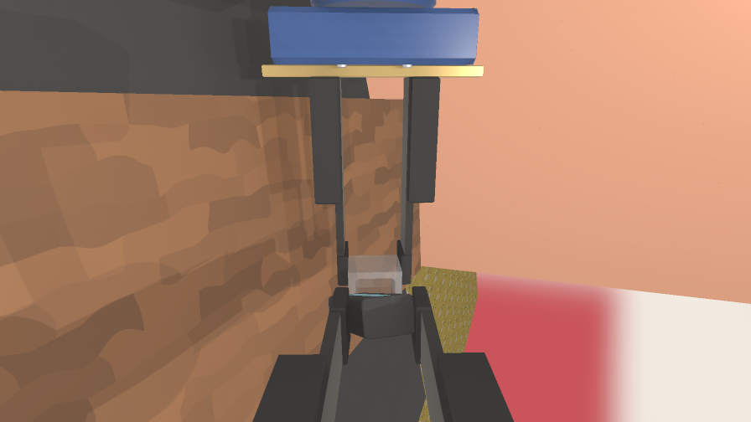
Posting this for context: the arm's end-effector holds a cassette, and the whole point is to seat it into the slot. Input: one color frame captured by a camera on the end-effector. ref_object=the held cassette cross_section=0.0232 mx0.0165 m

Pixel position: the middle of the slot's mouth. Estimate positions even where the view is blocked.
[375, 291]
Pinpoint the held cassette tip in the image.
[349, 309]
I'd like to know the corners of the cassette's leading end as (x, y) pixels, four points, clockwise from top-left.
[328, 296], [366, 293], [369, 321], [330, 325]
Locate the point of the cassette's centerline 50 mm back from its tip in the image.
[378, 314]
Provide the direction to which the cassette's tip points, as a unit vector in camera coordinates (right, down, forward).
[-0.32, 0.18, 0.93]
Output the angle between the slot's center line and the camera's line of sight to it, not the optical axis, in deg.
27 degrees
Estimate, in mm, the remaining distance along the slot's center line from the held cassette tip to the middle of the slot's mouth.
16.2 mm
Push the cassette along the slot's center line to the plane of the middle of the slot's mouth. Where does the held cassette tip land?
[349, 295]
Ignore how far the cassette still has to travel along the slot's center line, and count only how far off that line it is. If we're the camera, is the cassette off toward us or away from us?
away from us
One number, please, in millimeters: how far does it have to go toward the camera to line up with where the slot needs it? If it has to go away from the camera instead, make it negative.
+1.6 mm
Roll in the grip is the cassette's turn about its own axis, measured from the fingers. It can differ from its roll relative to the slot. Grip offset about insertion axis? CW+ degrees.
-4°
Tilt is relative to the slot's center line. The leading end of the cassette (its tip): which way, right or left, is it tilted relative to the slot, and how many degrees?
Left, 17°
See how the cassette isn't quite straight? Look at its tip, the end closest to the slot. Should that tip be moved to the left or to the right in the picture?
Right
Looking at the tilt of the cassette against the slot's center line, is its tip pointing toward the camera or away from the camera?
away
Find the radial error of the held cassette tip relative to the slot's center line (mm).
15.6 mm
